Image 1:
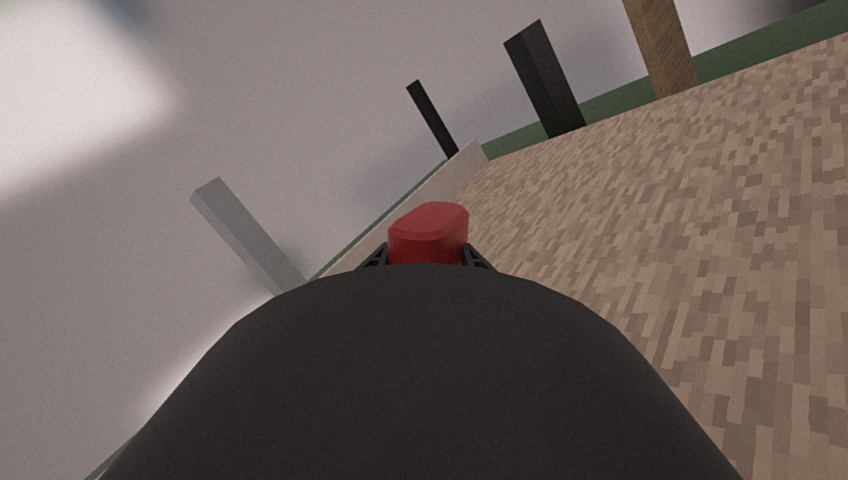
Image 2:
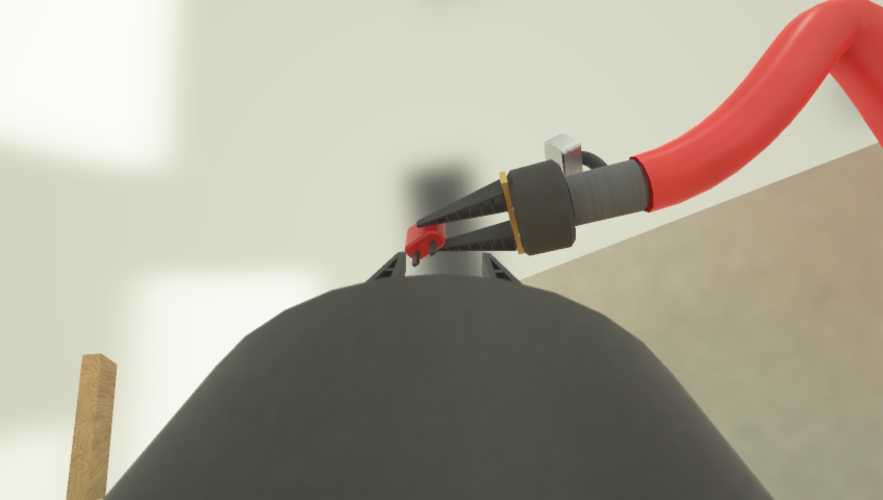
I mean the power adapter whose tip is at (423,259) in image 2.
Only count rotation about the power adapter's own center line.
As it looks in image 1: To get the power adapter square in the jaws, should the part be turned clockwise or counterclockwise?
Counterclockwise
